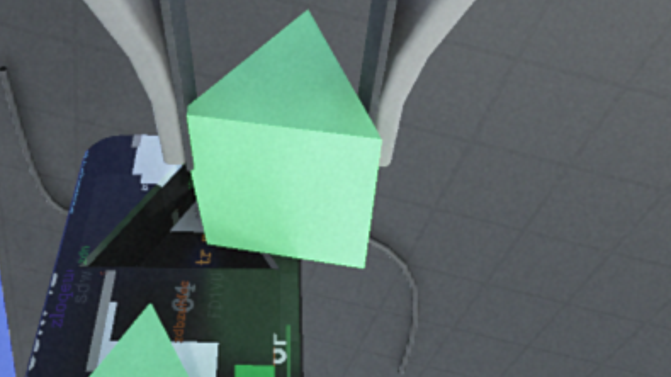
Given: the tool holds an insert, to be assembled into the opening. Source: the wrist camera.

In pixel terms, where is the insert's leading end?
(292,217)
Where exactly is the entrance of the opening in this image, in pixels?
(184,222)
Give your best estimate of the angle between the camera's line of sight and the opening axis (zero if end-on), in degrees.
39 degrees
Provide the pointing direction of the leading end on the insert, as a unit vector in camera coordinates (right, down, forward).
[0.05, 0.58, 0.81]
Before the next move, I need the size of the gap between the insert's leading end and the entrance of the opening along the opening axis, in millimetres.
1.7 mm
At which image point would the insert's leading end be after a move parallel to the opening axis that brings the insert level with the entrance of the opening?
(292,222)
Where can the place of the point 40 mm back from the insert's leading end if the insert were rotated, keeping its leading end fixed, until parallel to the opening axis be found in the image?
(298,80)
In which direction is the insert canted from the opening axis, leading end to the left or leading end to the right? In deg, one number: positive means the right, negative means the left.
3
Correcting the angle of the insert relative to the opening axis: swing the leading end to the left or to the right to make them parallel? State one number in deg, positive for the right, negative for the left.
-3
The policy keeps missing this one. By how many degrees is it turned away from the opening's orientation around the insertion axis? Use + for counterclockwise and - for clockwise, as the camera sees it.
-11°
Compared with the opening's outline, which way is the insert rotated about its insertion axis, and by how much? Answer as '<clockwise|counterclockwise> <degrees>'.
clockwise 11
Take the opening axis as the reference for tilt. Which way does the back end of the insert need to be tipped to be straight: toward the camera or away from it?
The back end needs to be tipped away from the camera.
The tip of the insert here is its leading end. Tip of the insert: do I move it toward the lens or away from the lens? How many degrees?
Toward the lens, 5°
